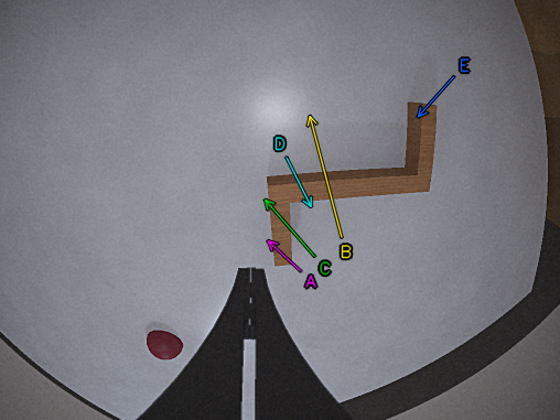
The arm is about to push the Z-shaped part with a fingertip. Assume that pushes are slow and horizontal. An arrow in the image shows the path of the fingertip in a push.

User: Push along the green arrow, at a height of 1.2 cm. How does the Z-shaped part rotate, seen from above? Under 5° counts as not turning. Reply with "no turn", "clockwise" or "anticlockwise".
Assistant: clockwise
